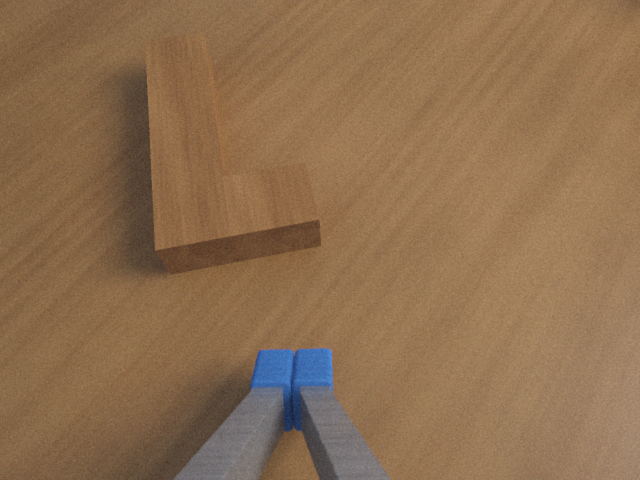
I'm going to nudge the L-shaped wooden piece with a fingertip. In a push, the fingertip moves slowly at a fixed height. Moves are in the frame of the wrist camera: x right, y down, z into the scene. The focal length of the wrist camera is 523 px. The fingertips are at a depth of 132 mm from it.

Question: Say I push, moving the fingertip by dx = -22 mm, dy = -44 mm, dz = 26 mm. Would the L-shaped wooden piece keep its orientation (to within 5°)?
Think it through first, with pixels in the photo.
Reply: The push goes from (295, 372) to (226, 205).
In the photo, it goes mostly up.
The center of mass is at (206, 156).
The push's line passes through the center of mass.
Pushing up, through the center of mass, slides it with almost no turn.
Answer: Yes
